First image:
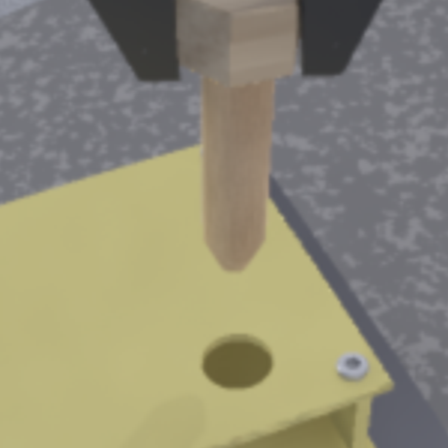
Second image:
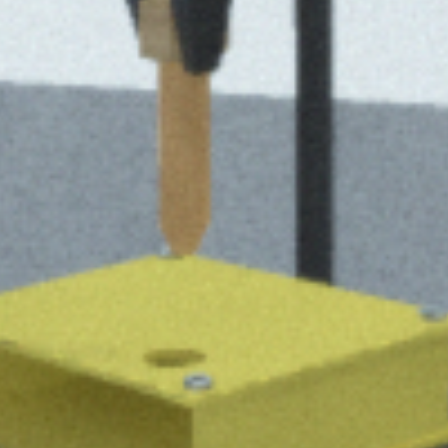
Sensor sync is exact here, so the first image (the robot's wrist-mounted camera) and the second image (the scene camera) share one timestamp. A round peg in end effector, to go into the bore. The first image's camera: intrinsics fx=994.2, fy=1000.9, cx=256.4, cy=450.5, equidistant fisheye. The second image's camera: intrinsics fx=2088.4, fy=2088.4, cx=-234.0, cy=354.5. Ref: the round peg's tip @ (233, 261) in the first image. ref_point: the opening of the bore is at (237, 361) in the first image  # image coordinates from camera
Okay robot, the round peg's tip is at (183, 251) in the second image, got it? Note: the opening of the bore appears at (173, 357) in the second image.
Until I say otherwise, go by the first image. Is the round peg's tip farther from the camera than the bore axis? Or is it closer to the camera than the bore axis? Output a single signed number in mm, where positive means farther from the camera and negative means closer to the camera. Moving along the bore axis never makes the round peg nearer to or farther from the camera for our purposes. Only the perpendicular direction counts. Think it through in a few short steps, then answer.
The first image: leading end at (233, 261), bore at (237, 361)
The second image: leading end at (183, 251), bore at (173, 357)
Let g be the gap along the axis, d the offset away from the first image's camera, and s the offset to the right in the first image
s ≈ 0.2 mm
In the first image it looks 16.3 mm out along the axis: 0.65 g + 0.76 d = 16.3
In the second image it looks 21.5 mm out along the axis: 0.96 g + 0.11 d - 0.27 s = 21.5
Solving: g = 22.2 mm, d = 2.5 mm
=> 2.5
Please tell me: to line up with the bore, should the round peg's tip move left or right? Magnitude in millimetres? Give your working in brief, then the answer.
Leading end at (233, 261), bore at (237, 361)
Gap along the axis ≈ 22.2 mm
Pushed straight in, it lands at (237, 350)
Its miss has a component of 1.0 px right
Scale that way ≈ 5.52 px/mm
Offset = 1.0 / 5.52 = 0.2 mm
=> Left, 0.2 mm
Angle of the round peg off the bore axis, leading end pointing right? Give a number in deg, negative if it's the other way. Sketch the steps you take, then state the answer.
Leading end at (233, 261)
30 mm back along its center line: (237, 113)
If it were straight, that would be at (226, 113)
The difference has a component of 11.1 px right
At about 6.95 px/mm, that's 11.1 / 6.95 = 1.6 mm
Its top leans asin(1.6 / 30) = 3° that way, so its leading end points left
=> -3
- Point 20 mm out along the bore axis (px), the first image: (233, 282)
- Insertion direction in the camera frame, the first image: [0.02, 0.58, 0.82]
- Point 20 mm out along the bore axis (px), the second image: (171, 263)
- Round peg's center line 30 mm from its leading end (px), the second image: (184, 105)
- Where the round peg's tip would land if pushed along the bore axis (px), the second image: (185, 356)
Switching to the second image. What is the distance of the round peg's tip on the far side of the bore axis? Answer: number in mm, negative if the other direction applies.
0.8
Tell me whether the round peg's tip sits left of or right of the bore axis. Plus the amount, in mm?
Right, 2.5 mm
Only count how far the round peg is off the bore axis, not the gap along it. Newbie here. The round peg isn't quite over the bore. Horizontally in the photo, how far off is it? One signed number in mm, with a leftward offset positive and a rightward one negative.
-2.5 mm
